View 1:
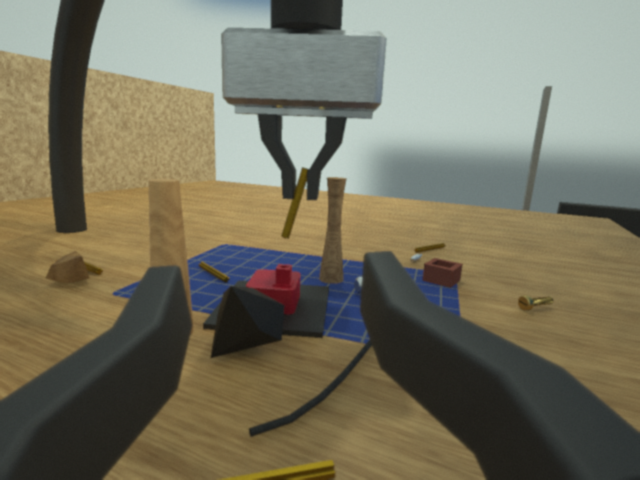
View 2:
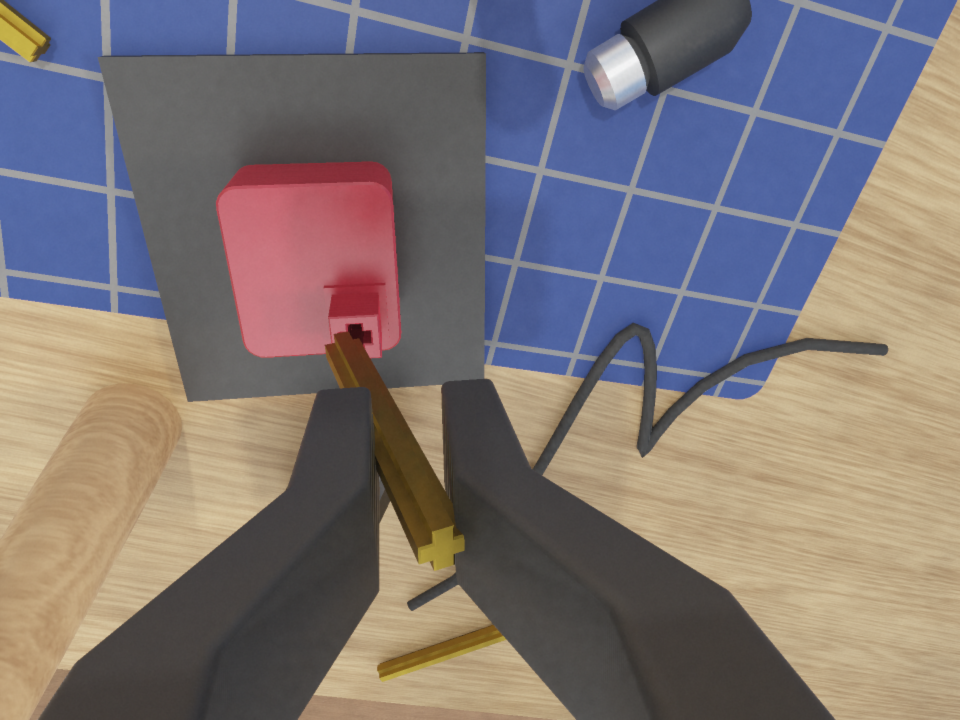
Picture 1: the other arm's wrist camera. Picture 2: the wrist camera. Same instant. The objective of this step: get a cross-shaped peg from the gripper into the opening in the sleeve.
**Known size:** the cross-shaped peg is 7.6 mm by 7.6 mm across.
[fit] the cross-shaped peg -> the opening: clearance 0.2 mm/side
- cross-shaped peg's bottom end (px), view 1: (285, 237)
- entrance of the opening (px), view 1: (283, 266)
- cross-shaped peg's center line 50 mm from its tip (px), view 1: (301, 185)
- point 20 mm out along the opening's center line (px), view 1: (284, 245)
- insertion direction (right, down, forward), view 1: [-0.04, 0.97, 0.26]
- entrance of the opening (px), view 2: (355, 338)
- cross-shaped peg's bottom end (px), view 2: (342, 347)
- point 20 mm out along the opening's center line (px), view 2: (352, 377)
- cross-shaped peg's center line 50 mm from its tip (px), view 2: (411, 484)
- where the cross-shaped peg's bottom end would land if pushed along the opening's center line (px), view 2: (347, 301)
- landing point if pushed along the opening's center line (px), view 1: (284, 262)

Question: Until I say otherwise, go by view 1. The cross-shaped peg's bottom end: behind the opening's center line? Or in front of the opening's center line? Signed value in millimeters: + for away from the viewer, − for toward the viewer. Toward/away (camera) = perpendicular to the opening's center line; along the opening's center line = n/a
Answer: 10.6

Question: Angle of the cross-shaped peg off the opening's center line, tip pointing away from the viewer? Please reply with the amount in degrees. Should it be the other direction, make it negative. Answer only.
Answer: 2.4

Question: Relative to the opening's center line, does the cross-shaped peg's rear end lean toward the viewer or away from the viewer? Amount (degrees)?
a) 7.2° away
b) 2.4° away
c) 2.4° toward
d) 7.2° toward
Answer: c

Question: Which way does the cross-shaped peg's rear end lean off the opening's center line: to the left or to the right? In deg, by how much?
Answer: right, 15.2°

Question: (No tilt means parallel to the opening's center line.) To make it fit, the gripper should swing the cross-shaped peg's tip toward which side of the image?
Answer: Right

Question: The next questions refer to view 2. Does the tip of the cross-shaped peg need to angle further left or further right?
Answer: Further right

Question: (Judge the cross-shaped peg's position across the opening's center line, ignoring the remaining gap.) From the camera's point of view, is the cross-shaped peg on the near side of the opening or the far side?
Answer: The near side.
